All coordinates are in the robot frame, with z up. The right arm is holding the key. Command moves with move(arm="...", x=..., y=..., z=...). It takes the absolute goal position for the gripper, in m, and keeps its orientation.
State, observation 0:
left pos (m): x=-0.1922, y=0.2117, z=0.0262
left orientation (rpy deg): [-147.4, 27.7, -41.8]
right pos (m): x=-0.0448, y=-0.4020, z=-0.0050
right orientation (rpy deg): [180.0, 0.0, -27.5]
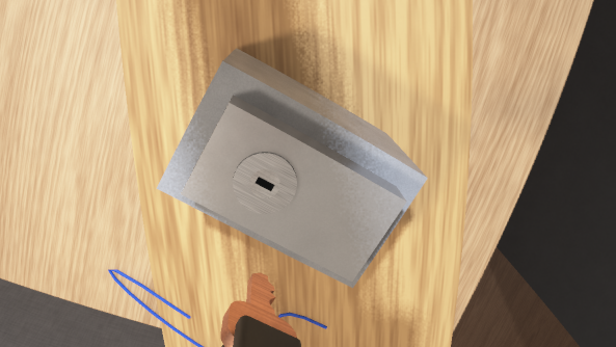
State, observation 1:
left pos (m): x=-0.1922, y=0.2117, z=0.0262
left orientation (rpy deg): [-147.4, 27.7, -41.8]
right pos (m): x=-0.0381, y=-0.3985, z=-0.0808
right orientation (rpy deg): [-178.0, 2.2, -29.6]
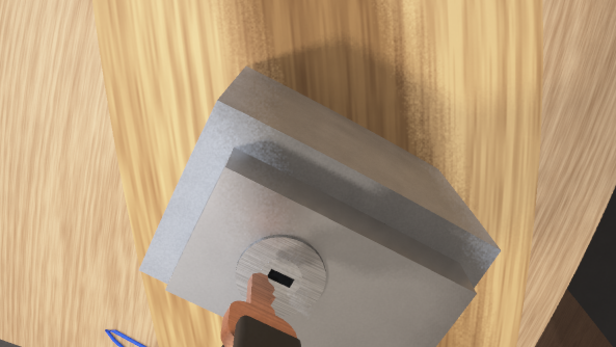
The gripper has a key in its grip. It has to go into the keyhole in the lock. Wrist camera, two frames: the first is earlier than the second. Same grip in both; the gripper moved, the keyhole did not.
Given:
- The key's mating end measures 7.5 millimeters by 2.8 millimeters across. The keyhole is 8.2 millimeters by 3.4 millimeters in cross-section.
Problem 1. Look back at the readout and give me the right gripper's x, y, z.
x=-0.0381, y=-0.3985, z=-0.0808
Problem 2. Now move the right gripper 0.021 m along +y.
move(arm="right", x=-0.0381, y=-0.3775, z=-0.0808)
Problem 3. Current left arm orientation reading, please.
[-147.4, 27.7, -41.8]
